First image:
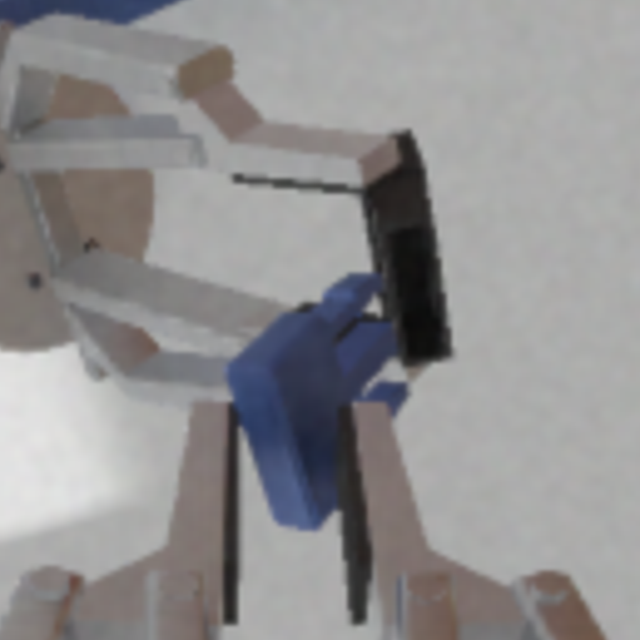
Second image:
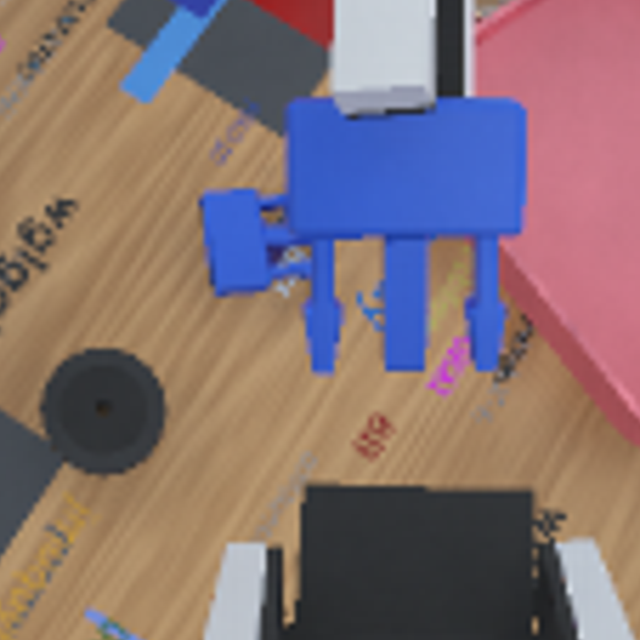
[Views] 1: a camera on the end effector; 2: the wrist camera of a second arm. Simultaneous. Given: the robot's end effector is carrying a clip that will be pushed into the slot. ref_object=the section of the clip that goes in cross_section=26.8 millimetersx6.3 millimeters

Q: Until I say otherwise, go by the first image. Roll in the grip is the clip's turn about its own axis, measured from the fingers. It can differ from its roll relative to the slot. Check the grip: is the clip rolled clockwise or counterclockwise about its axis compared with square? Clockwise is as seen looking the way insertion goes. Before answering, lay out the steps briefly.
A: Across its leading end, its midline runs from [364, 272] to [395, 393]
Square in the fingers, that would run from [387, 277] to [374, 388]
So it's rolled about 21° counterclockwise
Final answer: counterclockwise
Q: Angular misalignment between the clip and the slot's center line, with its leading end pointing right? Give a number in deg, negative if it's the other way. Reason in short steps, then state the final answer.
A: Leading end at [380, 334]
30 mm back along its center line: [287, 435]
If it were straight, that would be at [401, 437]
The difference has a component of 111.5 px left
At about 6.72 px/mm, that's 111.5 / 6.72 = 16.6 mm
Its back end leans asin(16.6 / 30) = 34° that way, so its leading end points right
Final answer: 34
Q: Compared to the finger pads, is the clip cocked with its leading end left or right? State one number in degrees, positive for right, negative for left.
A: 33
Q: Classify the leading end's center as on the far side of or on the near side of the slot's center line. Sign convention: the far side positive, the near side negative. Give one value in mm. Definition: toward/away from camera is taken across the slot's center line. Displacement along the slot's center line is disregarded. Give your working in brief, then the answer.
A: The first image: leading end at [380, 334], slot at [417, 294]
The second image: leading end at [403, 365], slot at [419, 494]
Let g be the gap along the axis, d the offset away from the first image's camera, and s the offset to the right in the first image
s ≈ -8.0 mm
In the first image it looks 4.9 mm out along the axis: 0.5 g + 0.87 d + 0.03 s = 4.9
In the second image it looks 17.0 mm out along the axis: 0.98 g - 0.01 d - 0.2 s = 17.0
Solving: g = 15.7 mm, d = -3.1 mm
Final answer: -3.1
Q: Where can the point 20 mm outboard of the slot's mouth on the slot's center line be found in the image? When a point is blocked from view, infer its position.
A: [433, 351]
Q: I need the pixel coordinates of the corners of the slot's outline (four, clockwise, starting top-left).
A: [387, 231], [426, 224], [445, 353], [408, 360]
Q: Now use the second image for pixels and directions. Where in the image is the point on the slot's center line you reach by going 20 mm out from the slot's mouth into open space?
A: [423, 353]
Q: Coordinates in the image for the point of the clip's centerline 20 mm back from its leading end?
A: [404, 216]
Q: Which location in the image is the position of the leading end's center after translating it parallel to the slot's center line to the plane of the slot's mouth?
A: [399, 481]
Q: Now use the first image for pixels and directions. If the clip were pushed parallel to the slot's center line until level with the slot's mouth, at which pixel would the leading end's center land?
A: [371, 291]
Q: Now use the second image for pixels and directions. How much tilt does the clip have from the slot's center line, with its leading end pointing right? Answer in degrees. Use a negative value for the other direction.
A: 1
